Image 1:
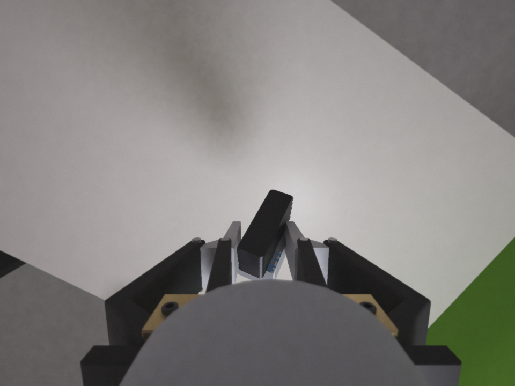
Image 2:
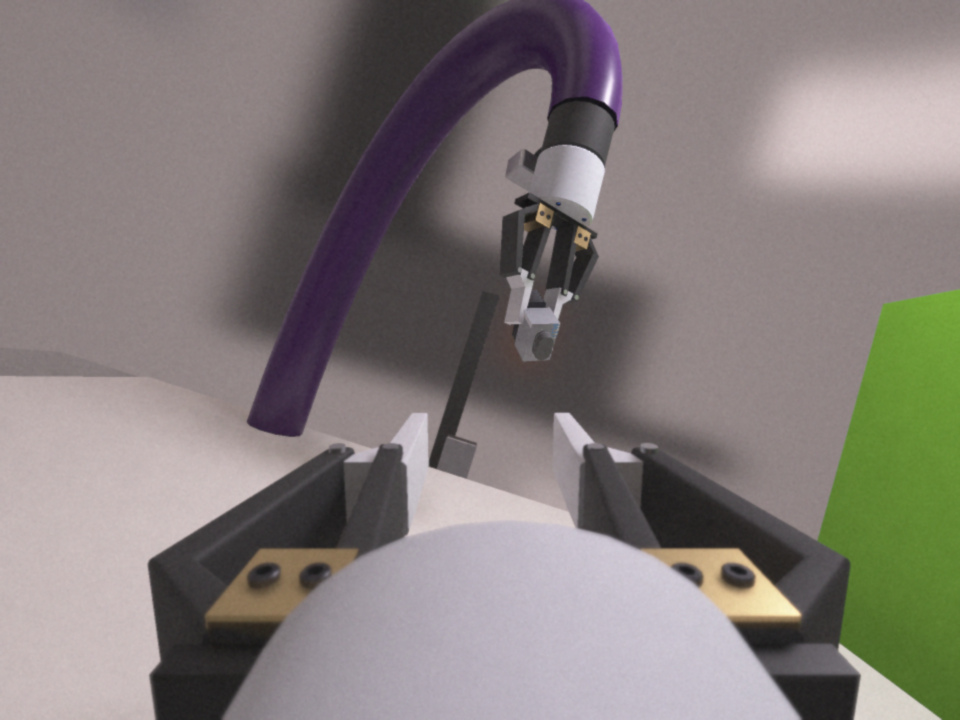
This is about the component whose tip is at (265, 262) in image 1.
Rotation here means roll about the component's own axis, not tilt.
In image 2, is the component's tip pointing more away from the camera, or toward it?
Toward
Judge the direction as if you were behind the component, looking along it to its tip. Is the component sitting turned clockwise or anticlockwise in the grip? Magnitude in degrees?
Clockwise, 24.4°
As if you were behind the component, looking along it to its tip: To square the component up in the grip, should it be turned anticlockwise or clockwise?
Anticlockwise
